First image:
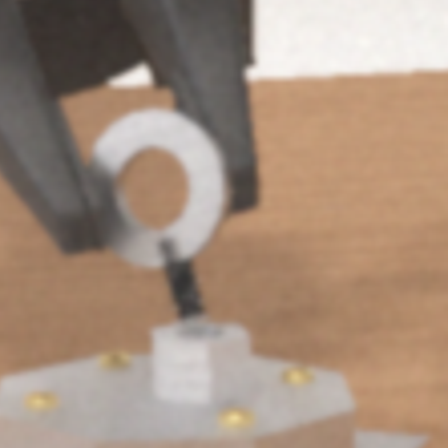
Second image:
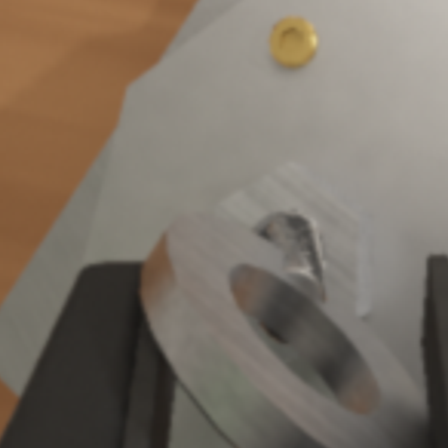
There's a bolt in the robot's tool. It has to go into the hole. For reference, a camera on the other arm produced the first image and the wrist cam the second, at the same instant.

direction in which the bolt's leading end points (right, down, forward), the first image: [0.26, 0.97, 0.01]
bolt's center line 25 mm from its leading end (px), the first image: (146, 147)
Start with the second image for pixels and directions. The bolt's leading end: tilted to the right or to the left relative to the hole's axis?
left
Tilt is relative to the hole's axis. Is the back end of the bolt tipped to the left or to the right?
right
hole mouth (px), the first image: (200, 332)
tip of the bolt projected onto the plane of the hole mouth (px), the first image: (193, 335)
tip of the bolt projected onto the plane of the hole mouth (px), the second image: (297, 242)
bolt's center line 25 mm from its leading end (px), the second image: (289, 409)
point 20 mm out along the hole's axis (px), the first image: (199, 189)
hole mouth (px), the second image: (282, 260)
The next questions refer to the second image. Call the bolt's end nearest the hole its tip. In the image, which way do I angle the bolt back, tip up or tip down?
Tip down
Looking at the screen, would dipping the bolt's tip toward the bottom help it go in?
Yes
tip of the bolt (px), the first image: (193, 321)
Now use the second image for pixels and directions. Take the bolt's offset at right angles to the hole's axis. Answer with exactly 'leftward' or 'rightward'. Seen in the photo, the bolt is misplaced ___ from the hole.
rightward
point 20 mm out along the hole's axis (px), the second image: (216, 268)
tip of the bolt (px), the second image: (292, 242)
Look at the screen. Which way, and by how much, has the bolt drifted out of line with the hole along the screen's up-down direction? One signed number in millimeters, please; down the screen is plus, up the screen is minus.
-1.3 mm
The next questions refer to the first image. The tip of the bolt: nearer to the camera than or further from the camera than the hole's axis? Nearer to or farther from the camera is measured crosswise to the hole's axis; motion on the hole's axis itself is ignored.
nearer
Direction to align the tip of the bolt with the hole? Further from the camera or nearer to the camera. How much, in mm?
further, 1.5 mm
